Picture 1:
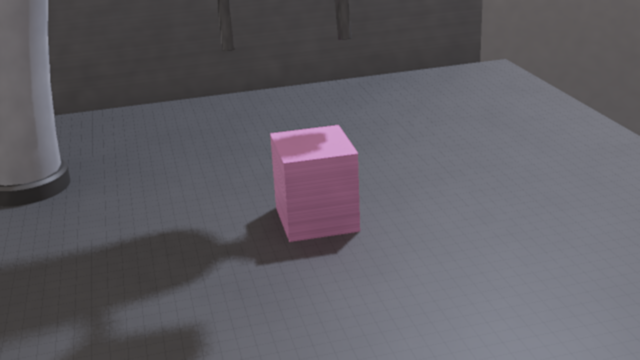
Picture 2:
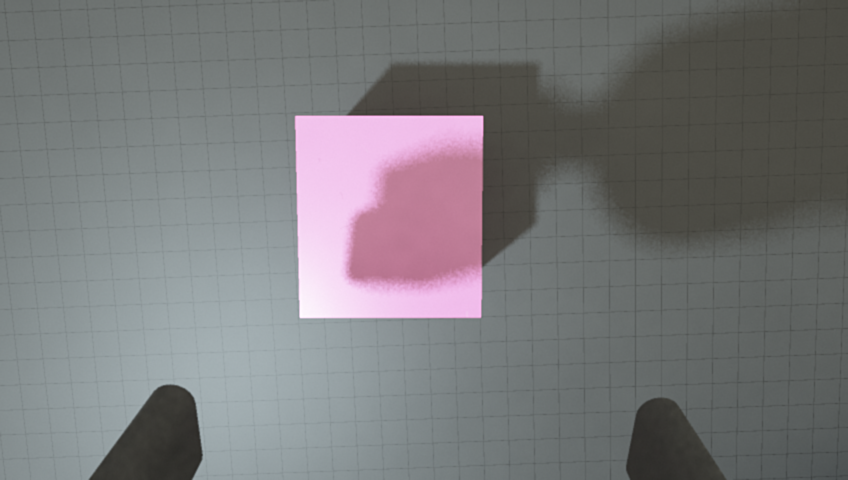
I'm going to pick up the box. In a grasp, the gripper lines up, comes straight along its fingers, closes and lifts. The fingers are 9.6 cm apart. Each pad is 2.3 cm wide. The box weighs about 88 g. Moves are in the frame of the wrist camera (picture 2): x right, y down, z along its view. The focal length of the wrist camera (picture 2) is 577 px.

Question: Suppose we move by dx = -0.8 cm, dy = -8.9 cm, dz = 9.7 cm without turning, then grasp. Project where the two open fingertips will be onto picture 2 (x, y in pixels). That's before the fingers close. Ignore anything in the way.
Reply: [275, 120] and [520, 127]

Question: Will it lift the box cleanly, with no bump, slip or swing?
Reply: Yes
